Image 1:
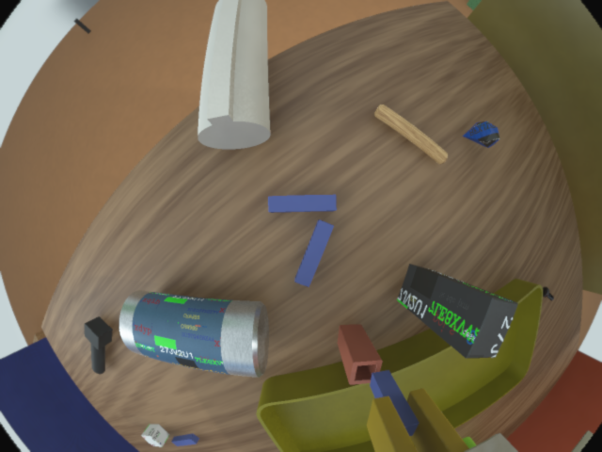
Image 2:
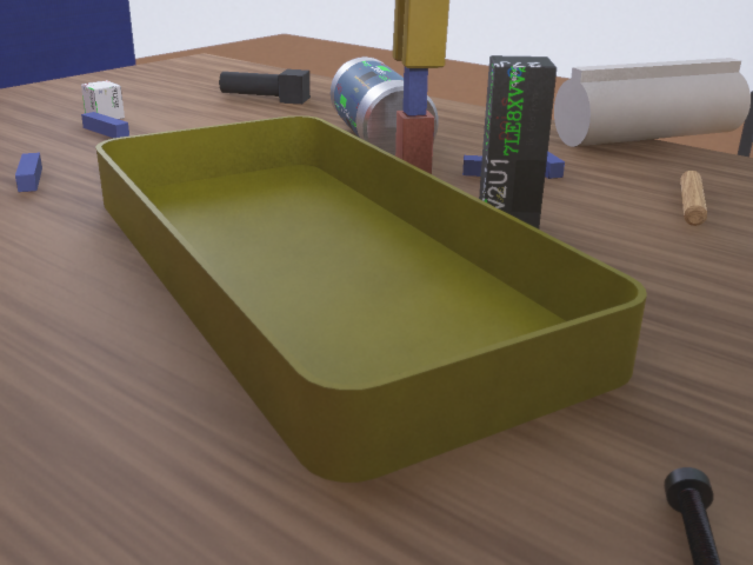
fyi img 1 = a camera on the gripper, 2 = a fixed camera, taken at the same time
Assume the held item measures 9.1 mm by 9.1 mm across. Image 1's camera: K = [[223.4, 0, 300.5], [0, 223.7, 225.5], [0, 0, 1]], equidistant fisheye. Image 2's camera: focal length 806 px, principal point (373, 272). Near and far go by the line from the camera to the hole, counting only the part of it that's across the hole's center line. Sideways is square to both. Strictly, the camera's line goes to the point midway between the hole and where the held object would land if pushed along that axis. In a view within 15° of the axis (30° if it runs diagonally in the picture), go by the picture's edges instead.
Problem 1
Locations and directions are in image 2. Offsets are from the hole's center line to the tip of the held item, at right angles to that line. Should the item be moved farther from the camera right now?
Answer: Yes

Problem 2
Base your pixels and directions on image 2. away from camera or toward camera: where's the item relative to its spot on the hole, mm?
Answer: toward camera, 7.6 mm

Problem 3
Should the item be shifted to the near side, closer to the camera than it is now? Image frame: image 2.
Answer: No
